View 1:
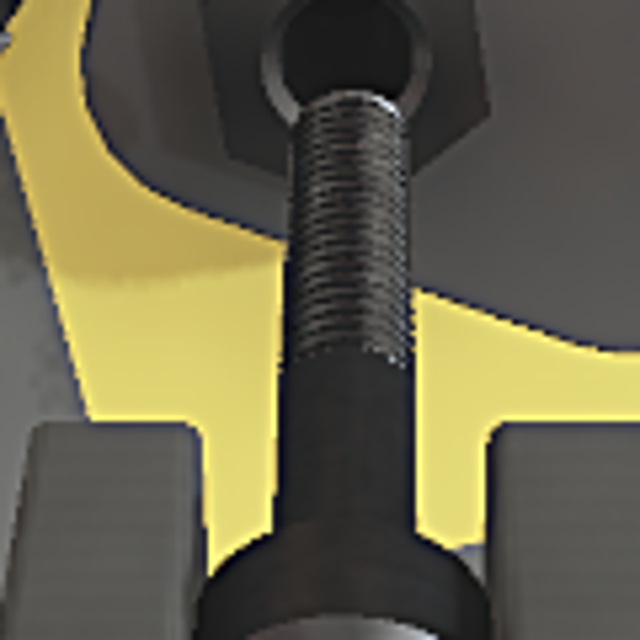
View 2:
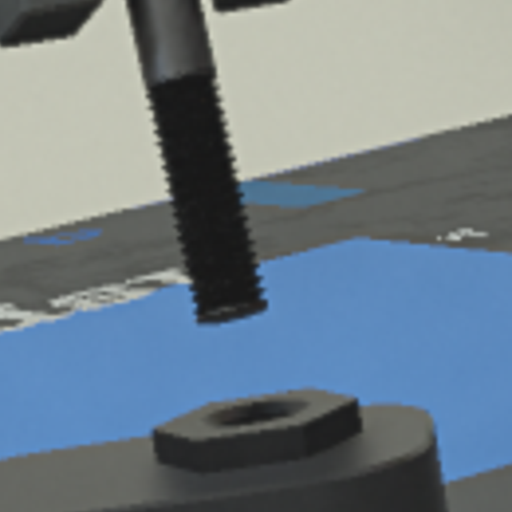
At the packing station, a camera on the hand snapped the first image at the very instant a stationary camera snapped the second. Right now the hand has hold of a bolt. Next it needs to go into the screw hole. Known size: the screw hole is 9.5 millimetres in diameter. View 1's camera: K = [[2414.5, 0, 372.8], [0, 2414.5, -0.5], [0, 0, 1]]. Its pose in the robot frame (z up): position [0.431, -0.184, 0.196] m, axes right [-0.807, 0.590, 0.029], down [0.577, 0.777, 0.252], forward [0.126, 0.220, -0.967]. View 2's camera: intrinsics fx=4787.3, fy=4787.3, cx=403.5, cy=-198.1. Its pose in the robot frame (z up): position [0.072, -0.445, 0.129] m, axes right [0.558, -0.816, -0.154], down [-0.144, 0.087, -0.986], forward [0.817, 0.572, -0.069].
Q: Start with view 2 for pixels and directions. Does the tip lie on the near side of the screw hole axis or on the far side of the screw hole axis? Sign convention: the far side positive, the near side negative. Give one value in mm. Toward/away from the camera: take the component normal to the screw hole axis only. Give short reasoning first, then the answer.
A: View 2: tip at [232, 316], screw hole at [254, 413]
View 1: tip at [350, 136], screw hole at [346, 62]
Let g be the gap along the axis, d the offset away from view 2's camera, and s the offset to the right in view 2
s ≈ -0.6 mm
In view 2 it looks 10.1 mm out along the axis: 0.98 g + 0.19 d = 10.1
In view 1 it looks 4.8 mm out along the axis: 0.28 g + 0.91 d - 0.32 s = 4.8
Solving: g = 9.9 mm, d = 2.0 mm
So: +2.0

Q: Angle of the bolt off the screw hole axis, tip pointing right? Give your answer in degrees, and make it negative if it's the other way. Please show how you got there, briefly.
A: Tip at [232, 316]
30 mm back along its center line: [171, 37]
If it were straight, that would be at [187, 30]
The difference has a component of 16.9 px left
At about 9.68 px/mm, that's 16.9 / 9.68 = 1.7 mm
Its back end leans asin(1.7 / 30) = 3° that way, so its tip points right
So: +3

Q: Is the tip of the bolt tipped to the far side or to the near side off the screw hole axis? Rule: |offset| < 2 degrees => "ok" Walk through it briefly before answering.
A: If it were straight, the bolt would be seen about 80° from end-on
It's seen about 98° from end-on
Its back end leans 98 - 80 = 18° to the far side, so its tip points to the near side
So: near side
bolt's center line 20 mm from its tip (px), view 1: [347, 336]
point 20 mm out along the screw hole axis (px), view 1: [352, 153]
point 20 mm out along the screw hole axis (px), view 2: [223, 222]
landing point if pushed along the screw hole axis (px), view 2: [247, 410]
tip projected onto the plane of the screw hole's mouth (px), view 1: [347, 92]
